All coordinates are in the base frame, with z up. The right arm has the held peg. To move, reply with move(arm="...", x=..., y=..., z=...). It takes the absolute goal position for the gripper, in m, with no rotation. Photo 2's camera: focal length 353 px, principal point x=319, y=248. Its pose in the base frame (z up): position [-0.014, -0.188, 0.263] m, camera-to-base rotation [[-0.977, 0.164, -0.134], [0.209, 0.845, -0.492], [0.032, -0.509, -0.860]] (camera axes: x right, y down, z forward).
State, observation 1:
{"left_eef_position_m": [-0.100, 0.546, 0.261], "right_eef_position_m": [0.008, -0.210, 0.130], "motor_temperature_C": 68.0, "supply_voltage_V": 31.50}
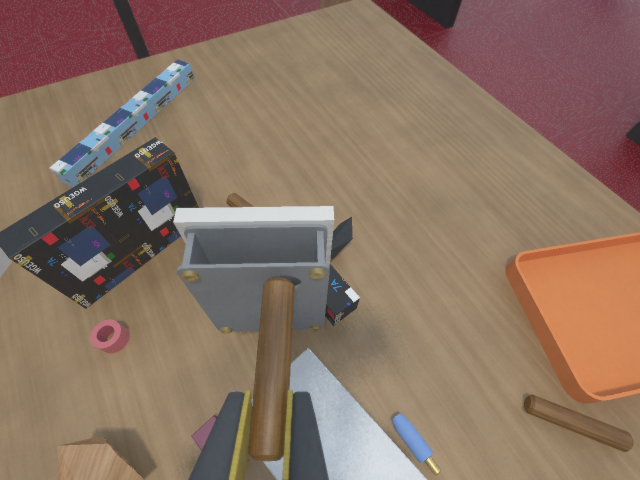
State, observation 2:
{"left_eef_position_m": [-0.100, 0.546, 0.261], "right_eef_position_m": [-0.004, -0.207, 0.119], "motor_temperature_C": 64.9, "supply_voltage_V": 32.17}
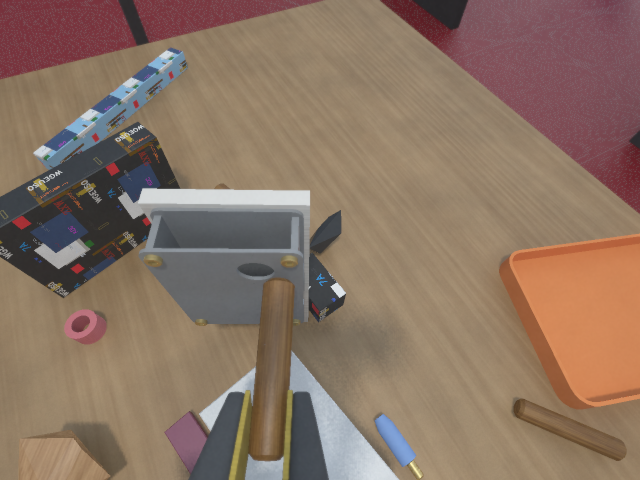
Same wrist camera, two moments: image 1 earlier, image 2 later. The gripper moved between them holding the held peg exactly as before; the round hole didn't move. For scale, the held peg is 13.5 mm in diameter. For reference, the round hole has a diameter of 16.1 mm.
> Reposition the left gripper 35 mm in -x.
move(arm="left", x=-0.135, y=0.546, z=0.261)
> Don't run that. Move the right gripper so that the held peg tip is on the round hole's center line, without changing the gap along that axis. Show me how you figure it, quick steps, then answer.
Now at [-0.004, -0.207, 0.119]
Move by [0.010, -0.002, 0.003]
x: -0.004 + 0.010 = 0.006
y: -0.207 - 0.002 = -0.209
z: 0.119 + 0.003 = 0.122
Answer: move(arm="right", x=0.006, y=-0.209, z=0.122)
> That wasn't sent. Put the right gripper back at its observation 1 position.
move(arm="right", x=0.008, y=-0.210, z=0.130)
